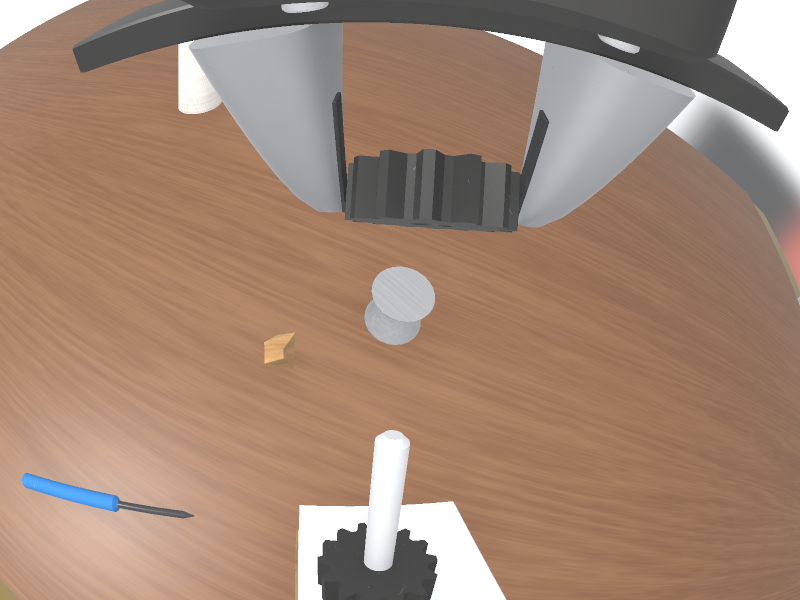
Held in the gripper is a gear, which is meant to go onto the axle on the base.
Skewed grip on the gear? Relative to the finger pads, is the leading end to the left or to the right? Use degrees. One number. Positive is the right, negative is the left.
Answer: 0

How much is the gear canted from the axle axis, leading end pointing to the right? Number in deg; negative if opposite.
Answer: +2

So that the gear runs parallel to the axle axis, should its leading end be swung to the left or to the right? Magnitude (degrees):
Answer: 2° left

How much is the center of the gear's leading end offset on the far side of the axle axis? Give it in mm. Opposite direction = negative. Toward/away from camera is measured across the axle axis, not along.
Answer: -0.8

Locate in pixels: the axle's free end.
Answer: (393, 434)

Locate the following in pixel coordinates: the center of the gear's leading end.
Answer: (431, 225)

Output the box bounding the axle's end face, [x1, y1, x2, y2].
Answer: [383, 430, 403, 439]

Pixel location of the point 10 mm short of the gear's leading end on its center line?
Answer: (433, 181)

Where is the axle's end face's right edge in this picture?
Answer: (403, 436)

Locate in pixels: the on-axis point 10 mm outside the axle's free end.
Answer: (397, 399)

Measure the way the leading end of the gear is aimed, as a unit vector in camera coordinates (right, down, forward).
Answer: [-0.06, 0.99, 0.16]

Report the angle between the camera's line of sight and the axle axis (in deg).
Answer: 61

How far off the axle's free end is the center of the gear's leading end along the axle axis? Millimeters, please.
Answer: 52.4 mm

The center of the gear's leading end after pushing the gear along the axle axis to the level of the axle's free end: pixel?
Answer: (405, 437)
